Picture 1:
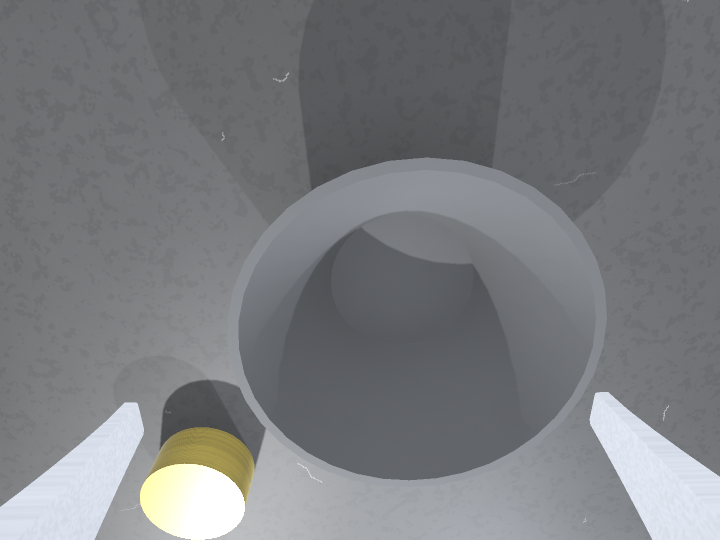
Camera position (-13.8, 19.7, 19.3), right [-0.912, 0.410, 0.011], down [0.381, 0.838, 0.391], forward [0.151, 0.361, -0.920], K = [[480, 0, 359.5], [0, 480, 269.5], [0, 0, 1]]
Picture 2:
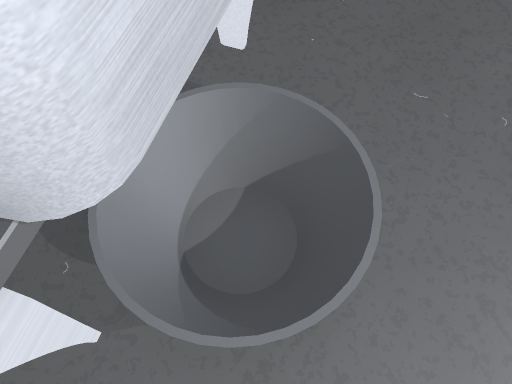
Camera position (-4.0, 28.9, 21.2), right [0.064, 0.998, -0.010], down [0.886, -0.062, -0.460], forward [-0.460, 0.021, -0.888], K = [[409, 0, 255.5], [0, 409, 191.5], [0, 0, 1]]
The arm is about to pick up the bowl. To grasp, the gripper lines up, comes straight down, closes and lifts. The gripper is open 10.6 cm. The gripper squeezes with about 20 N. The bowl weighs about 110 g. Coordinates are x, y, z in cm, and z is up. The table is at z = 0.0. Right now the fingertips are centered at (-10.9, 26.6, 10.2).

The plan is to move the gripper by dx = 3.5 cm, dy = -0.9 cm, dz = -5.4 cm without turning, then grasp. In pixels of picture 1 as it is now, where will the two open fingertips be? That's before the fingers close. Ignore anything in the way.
(103, 325) and (412, 319)

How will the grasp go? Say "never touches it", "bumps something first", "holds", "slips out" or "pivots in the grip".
pivots in the grip

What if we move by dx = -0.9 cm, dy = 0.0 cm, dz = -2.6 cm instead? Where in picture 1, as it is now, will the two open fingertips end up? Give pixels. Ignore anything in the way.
(206, 342) and (581, 334)

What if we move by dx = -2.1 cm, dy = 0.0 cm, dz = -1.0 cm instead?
(227, 362) and (656, 352)

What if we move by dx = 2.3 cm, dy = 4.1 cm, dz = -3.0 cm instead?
(191, 470) and (512, 463)
